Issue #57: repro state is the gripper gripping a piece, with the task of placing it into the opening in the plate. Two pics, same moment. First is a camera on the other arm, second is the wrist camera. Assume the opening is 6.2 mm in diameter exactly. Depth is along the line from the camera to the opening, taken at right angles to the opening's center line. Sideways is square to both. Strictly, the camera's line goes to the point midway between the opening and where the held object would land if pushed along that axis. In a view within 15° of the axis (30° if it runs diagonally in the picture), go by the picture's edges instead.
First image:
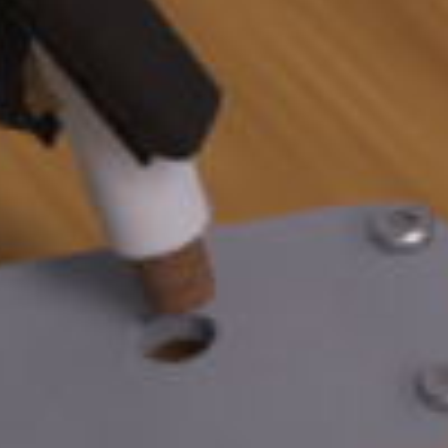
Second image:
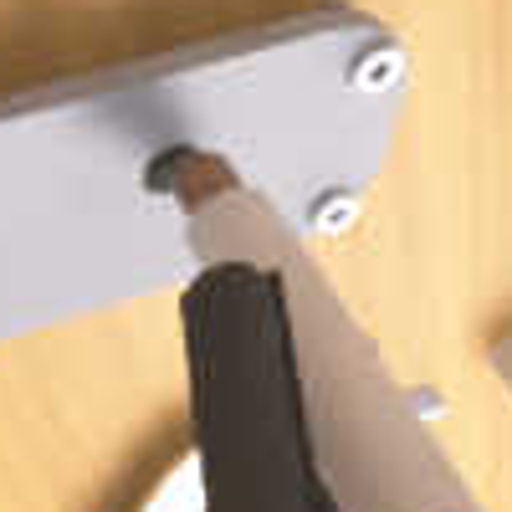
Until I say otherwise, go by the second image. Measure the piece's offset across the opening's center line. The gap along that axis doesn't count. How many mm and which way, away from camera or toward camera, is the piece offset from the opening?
1 mm toward the camera.

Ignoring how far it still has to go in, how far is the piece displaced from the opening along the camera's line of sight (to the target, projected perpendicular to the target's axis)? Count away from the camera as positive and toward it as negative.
-1 mm

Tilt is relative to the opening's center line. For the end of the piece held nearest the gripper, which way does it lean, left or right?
left

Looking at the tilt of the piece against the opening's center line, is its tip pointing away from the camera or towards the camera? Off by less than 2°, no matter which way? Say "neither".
Away

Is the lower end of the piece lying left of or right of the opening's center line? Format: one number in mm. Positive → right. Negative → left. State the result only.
2
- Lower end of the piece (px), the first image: (180, 294)
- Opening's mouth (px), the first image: (174, 334)
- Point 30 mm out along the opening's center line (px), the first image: (109, 14)
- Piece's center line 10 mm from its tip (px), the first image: (143, 189)
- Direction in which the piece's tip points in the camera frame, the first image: [0.16, 0.70, 0.70]
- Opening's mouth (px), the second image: (173, 169)
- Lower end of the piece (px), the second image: (199, 175)
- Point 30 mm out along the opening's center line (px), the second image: (358, 429)
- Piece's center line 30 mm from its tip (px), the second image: (361, 433)
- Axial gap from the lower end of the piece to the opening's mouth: 3 mm
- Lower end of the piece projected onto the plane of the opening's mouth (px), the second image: (185, 155)
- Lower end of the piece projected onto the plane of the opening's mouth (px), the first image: (185, 320)

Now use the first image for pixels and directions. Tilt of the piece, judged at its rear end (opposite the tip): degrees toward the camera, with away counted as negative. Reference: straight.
-5°

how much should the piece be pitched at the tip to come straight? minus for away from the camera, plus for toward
-5°

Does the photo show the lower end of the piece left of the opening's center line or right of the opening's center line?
Right
